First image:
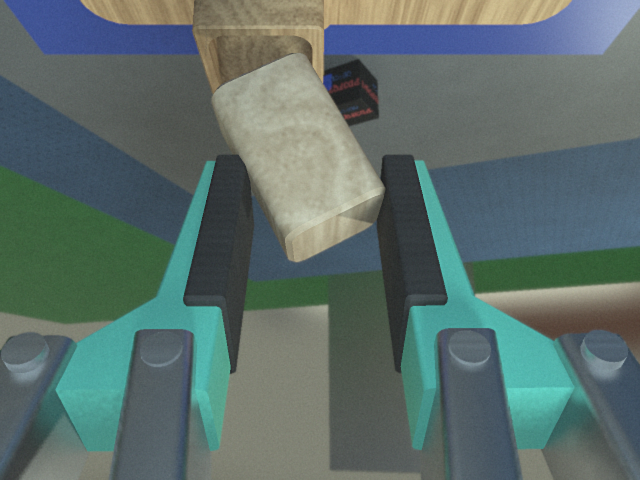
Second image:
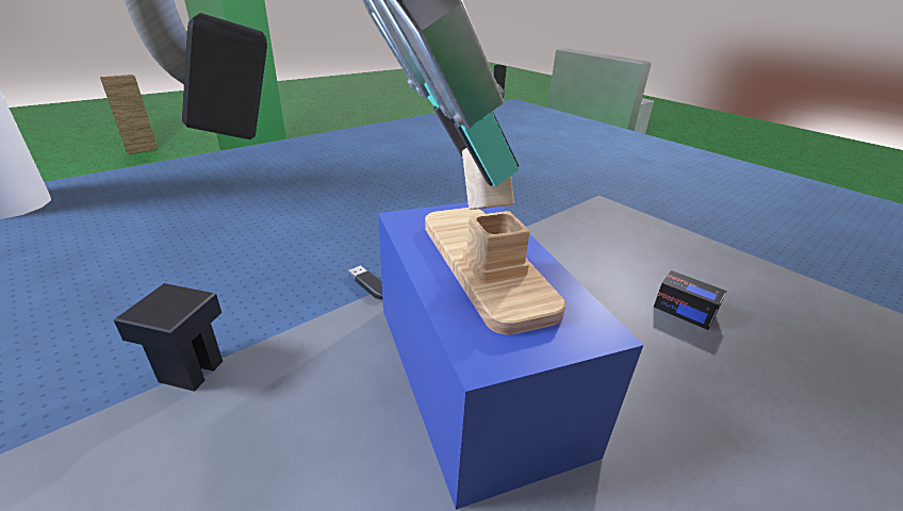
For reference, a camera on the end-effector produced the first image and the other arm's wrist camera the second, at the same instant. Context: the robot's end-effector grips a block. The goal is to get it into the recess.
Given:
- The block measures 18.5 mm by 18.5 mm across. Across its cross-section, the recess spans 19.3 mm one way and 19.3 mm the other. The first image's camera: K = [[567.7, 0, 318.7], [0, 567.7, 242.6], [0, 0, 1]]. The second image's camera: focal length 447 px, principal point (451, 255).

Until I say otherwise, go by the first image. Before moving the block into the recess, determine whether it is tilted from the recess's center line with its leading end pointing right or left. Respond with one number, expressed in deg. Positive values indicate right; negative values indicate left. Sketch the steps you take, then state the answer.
Leading end at (260, 94)
20 mm back along its center line: (311, 184)
If it were straight, that would be at (258, 196)
The difference has a component of 53.1 px right
At about 5.77 px/mm, that's 53.1 / 5.77 = 9.2 mm
Its rear end leans asin(9.2 / 20) = 27° that way, so its leading end points left
So: -27

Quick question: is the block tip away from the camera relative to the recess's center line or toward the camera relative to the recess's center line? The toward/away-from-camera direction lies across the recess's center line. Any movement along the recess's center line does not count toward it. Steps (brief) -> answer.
The first image: leading end at (260, 94), recess at (263, 66)
The second image: leading end at (491, 207), recess at (499, 223)
Let g be the gap along the axis, d the offset away from the first image's camera, and s the offset to the right in the first image
s ≈ -0.3 mm
In the first image it looks 4.9 mm out along the axis: 0.83 g + 0.56 d = 4.9
In the second image it looks -4.6 mm across the axis (right is positive): 0.93 d - 0.37 s = -4.6
Solving: g = 9.3 mm, d = -5.1 mm
So: Toward

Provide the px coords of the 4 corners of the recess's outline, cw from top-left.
(204, 35), (312, 35), (312, 93), (221, 93)

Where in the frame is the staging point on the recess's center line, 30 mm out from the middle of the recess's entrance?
(259, 210)

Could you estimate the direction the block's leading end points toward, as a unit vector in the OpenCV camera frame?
[-0.47, -0.85, 0.25]

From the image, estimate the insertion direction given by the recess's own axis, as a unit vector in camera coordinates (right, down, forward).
[0.00, -0.96, 0.29]

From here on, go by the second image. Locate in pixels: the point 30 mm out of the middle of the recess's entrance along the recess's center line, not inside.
(505, 166)

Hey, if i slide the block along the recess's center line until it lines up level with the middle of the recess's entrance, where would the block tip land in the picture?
(489, 224)

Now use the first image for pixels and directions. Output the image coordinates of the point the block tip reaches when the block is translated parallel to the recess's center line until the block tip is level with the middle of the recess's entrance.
(262, 50)
